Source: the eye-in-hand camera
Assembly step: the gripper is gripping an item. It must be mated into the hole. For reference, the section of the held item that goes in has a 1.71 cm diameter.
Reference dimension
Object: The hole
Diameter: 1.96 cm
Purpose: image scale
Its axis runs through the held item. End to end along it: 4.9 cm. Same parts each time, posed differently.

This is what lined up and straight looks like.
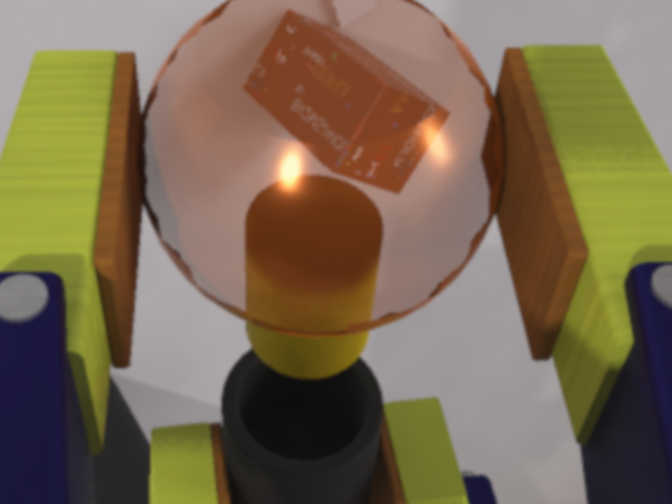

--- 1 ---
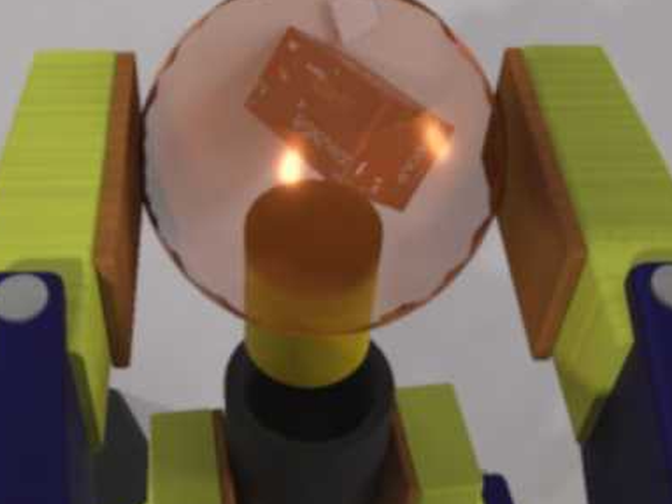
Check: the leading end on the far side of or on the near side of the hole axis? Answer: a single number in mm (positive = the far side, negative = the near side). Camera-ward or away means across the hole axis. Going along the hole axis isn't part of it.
0.1
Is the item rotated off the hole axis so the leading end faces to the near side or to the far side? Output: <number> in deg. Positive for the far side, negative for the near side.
0
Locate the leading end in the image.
[306, 337]
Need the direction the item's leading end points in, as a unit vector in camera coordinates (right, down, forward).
[-0.01, 0.74, 0.67]

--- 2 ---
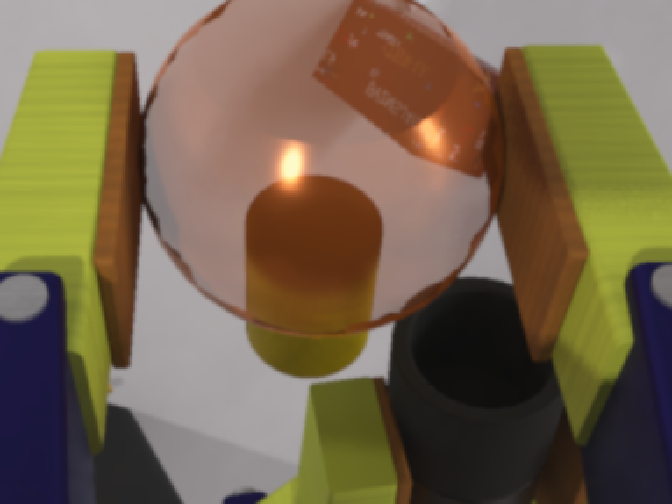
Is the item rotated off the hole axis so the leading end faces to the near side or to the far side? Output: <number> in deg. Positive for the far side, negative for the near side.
1
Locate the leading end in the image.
[307, 328]
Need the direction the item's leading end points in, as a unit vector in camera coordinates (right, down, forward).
[0.00, 0.71, 0.70]
